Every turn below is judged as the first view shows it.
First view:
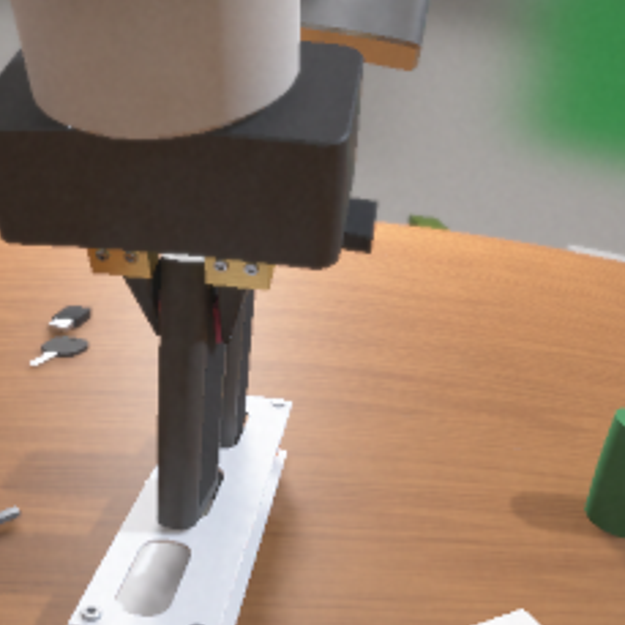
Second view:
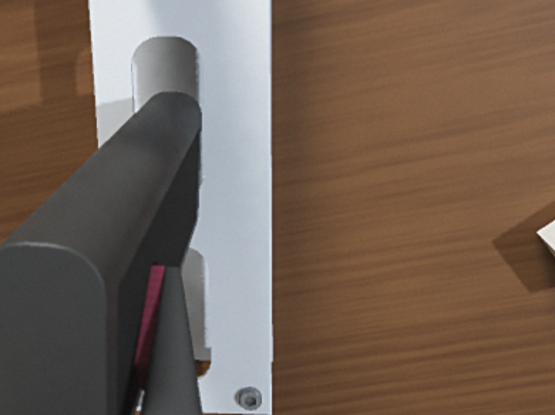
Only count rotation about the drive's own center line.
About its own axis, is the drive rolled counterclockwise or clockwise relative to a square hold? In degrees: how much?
4° clockwise

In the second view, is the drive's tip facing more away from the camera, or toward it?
away

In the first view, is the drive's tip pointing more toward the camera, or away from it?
away

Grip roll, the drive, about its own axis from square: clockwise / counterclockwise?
clockwise
